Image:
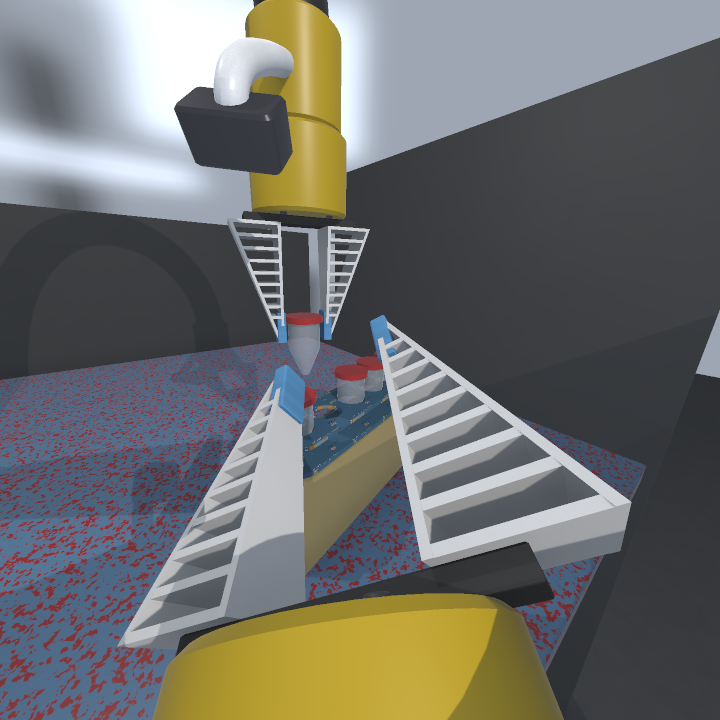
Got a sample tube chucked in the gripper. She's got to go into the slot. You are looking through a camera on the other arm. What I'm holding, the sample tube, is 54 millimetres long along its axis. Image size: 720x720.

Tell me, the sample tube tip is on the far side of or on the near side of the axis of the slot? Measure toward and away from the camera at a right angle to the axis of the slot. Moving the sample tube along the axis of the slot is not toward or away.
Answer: far side

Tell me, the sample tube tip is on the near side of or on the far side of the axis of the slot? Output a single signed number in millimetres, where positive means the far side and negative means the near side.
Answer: 13.8

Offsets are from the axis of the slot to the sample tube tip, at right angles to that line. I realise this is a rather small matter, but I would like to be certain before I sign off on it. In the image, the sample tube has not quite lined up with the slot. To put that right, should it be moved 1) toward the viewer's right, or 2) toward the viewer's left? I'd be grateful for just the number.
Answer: 1

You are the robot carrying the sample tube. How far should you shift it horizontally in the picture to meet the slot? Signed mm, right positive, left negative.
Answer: +18.7 mm

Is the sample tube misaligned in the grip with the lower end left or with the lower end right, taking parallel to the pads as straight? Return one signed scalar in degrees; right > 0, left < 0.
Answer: 0.0
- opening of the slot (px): (326, 411)
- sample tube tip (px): (305, 373)
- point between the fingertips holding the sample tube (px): (304, 339)
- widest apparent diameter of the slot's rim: 31 px
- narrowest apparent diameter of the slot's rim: 14 px
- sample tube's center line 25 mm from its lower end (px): (304, 347)
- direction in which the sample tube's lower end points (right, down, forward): [-0.02, 0.95, 0.30]
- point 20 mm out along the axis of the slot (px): (326, 391)
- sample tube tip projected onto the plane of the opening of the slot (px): (306, 405)
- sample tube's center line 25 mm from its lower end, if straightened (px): (304, 347)
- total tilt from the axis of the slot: 0.0°
